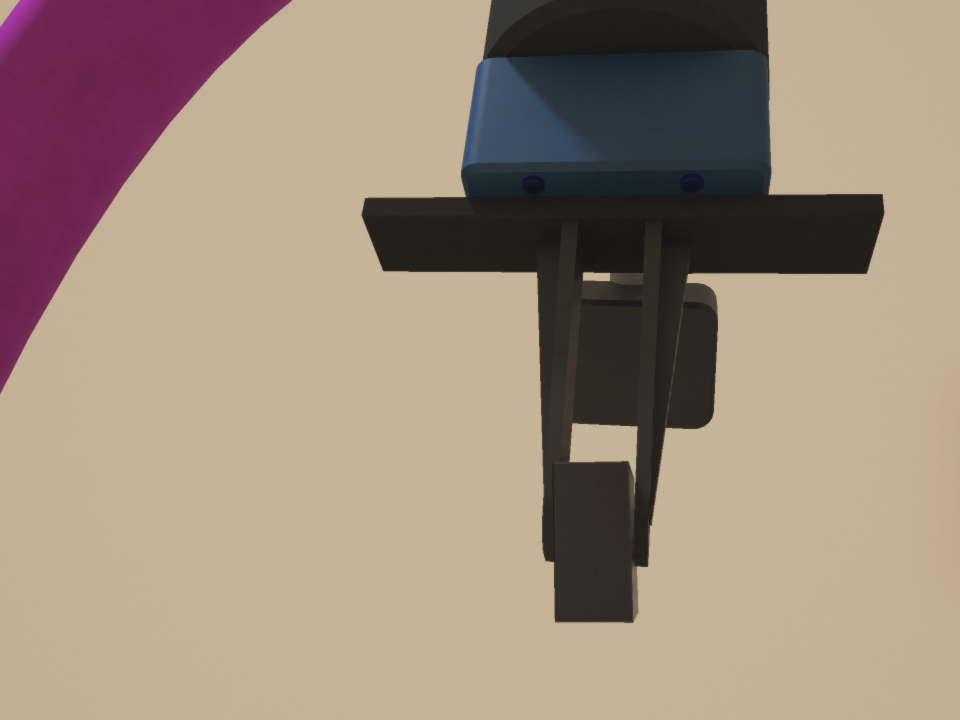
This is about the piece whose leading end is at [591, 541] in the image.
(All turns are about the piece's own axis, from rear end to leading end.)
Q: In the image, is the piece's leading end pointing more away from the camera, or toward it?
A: Toward
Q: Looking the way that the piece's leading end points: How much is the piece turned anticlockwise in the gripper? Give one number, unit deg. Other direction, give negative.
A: -3
